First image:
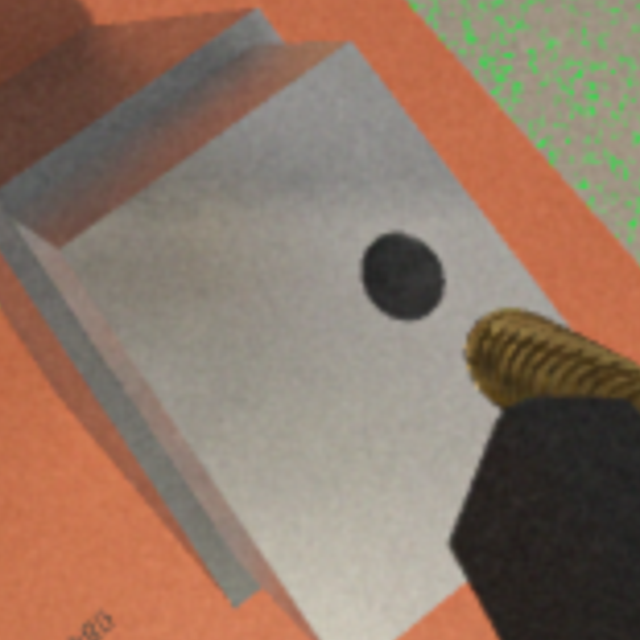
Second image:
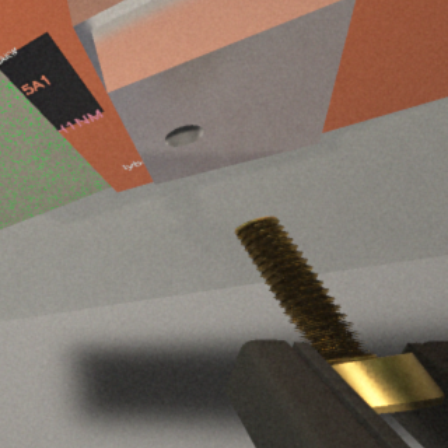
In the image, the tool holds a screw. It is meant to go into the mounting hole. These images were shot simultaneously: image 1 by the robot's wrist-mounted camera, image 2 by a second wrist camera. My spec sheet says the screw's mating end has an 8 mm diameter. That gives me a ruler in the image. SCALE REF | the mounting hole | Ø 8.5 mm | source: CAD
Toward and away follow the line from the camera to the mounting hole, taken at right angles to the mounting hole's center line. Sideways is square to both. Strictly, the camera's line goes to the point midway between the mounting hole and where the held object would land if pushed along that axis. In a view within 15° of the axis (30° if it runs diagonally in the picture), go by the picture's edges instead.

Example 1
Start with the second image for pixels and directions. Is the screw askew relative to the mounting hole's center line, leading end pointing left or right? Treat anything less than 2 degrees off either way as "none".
Left

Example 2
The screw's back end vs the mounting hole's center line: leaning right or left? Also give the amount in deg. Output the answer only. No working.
Right, 7.9 degrees
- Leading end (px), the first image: [516, 359]
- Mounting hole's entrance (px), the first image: [402, 276]
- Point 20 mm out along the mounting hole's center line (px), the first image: [559, 330]
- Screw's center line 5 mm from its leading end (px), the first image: [560, 384]
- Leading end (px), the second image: [254, 225]
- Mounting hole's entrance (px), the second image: [183, 136]
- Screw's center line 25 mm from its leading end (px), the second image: [355, 376]
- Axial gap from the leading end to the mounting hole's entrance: 23.2 mm
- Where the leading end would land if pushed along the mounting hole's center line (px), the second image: [211, 133]
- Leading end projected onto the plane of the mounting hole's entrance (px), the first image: [344, 289]

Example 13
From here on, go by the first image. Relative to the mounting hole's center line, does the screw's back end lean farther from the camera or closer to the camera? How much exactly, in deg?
Closer, 5.6 degrees
